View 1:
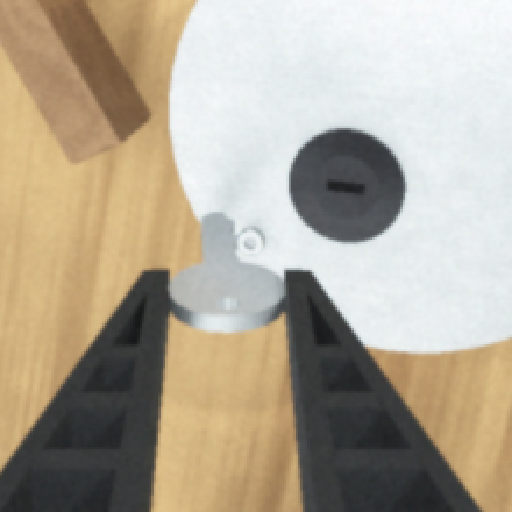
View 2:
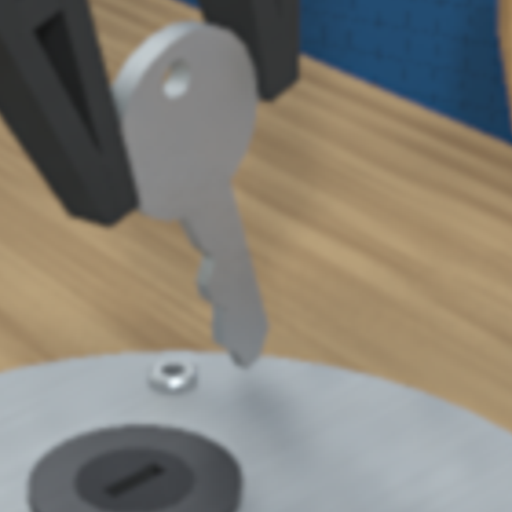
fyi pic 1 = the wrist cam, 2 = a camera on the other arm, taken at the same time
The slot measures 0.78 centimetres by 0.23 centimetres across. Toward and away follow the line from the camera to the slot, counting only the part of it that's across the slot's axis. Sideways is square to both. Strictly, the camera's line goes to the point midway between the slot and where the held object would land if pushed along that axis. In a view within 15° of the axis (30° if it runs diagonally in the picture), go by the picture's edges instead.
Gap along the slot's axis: 0 mm
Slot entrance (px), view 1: (345, 187)
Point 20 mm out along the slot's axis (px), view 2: (129, 323)
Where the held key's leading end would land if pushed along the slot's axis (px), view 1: (218, 214)
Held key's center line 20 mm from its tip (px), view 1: (222, 256)
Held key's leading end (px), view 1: (218, 215)
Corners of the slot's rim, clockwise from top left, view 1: (327, 179), (365, 184), (364, 195), (326, 190)
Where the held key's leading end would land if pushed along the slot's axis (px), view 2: (247, 365)

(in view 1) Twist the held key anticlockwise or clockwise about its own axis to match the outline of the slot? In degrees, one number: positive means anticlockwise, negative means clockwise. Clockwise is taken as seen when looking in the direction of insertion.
-3

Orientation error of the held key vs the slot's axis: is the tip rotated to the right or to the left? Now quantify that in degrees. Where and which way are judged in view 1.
16° left

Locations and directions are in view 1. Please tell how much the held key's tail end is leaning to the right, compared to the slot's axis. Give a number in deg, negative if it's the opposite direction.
16
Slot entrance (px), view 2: (134, 480)
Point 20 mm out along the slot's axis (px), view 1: (333, 223)
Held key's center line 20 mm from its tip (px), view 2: (211, 233)

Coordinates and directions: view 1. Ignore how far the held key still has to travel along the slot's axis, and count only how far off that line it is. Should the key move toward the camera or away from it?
toward

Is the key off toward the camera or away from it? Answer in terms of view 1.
away
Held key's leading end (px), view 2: (247, 361)

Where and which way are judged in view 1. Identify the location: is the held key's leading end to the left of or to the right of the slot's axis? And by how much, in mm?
21 mm left

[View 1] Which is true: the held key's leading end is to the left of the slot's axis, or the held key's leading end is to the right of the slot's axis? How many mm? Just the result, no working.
21 mm left
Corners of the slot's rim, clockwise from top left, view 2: (100, 490), (153, 463), (167, 471), (114, 498)

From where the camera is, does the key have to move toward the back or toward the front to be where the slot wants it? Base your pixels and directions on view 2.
front

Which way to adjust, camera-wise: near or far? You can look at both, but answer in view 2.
Near.
